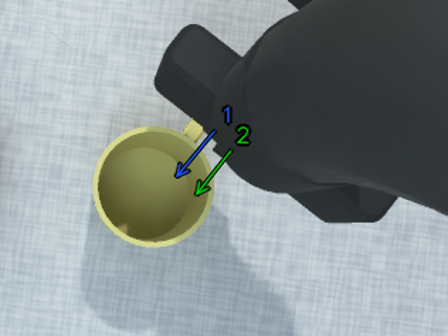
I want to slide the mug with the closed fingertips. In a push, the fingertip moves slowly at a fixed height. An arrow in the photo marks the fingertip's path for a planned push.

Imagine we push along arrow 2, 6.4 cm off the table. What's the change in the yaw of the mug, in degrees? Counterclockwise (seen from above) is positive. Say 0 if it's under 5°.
-18
